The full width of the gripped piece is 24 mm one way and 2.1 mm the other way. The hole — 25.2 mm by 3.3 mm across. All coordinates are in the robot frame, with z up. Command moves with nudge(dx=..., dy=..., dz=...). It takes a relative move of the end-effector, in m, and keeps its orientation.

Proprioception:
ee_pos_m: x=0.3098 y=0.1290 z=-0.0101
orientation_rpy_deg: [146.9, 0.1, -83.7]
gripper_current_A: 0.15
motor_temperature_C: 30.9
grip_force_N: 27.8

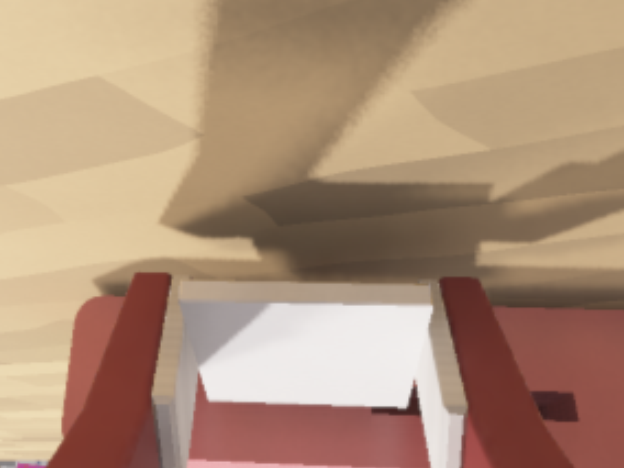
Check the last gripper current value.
0.15 A
